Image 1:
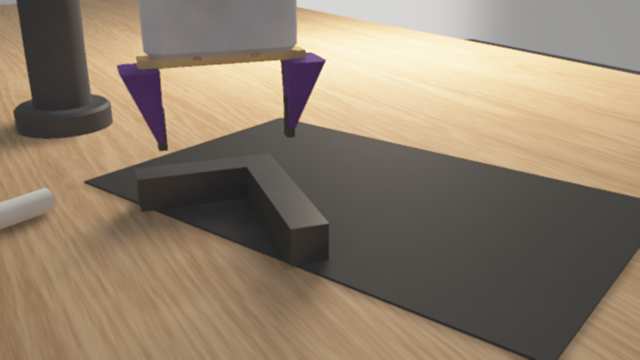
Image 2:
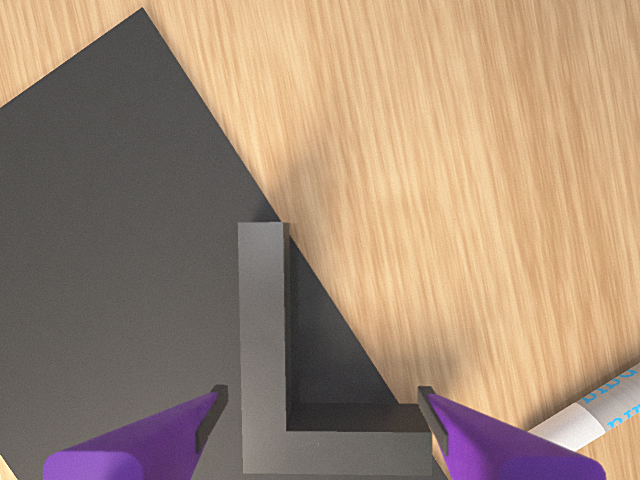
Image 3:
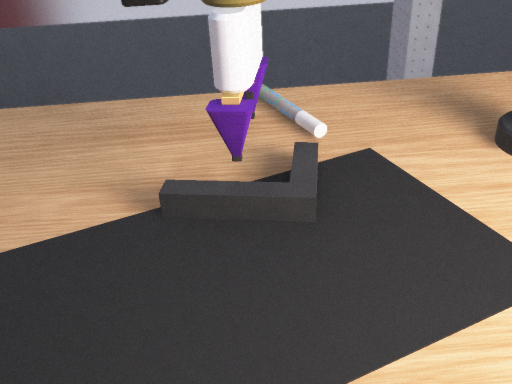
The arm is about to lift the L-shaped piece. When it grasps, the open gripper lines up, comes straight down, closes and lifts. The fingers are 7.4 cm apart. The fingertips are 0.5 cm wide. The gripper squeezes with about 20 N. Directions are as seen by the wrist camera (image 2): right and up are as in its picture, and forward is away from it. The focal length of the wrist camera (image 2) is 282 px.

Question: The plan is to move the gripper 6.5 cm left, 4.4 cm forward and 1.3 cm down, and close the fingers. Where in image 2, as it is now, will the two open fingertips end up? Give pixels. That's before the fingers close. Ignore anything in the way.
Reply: (137, 374) and (270, 374)

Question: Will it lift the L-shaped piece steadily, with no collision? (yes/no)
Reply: no
